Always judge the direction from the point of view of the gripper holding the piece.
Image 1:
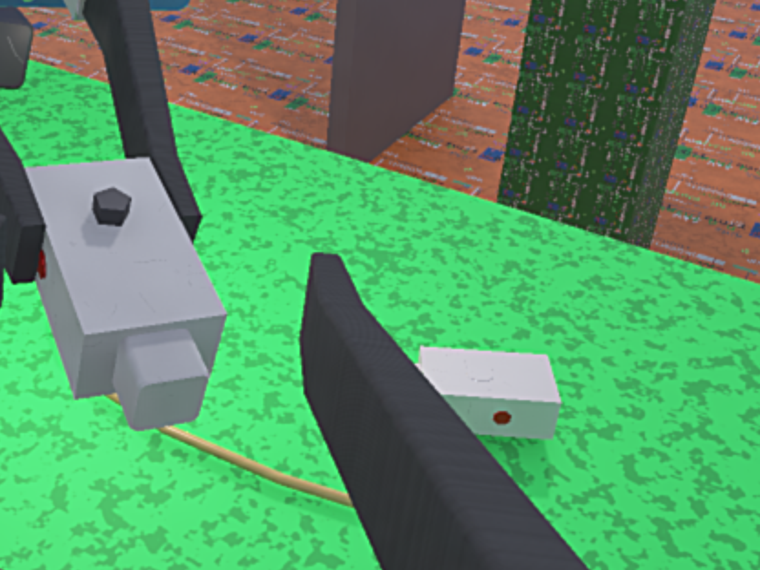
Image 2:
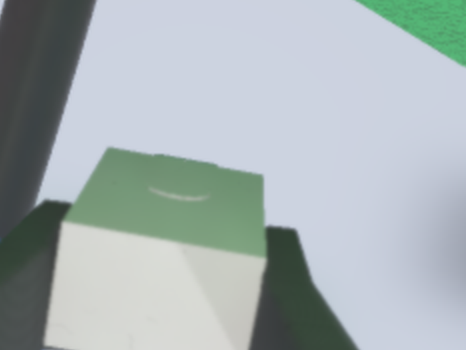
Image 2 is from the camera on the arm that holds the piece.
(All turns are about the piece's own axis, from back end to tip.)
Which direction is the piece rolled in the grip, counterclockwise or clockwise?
Clockwise
